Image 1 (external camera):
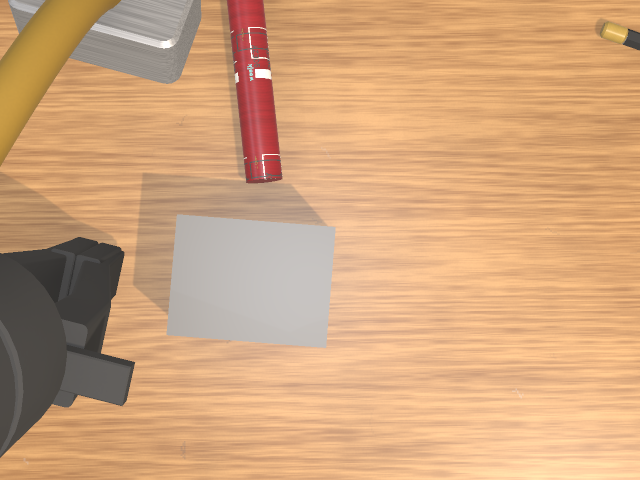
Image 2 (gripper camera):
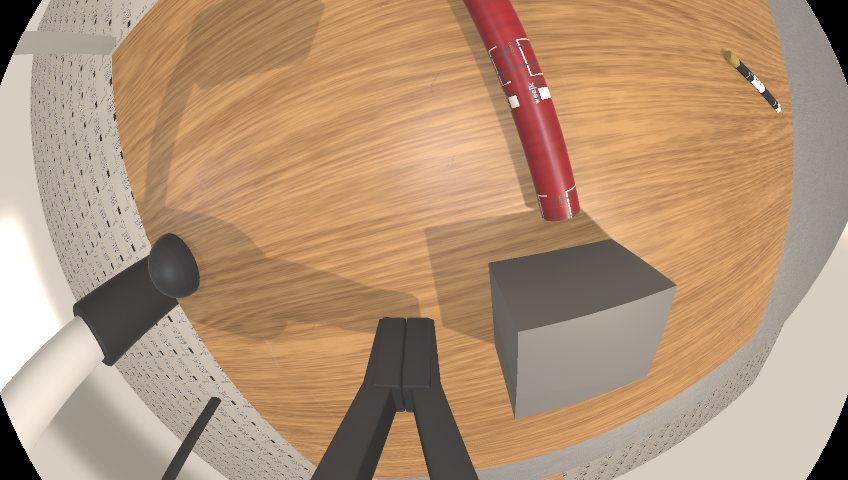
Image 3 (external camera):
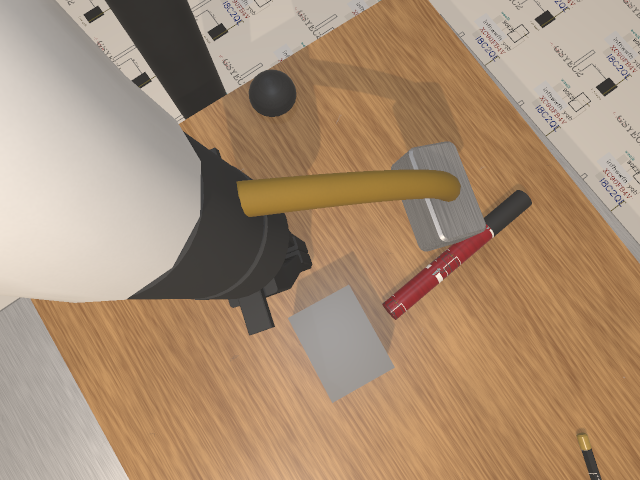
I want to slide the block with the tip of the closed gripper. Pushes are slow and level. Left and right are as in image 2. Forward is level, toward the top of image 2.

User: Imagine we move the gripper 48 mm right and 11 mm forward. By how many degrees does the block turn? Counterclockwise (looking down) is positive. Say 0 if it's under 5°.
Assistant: 0
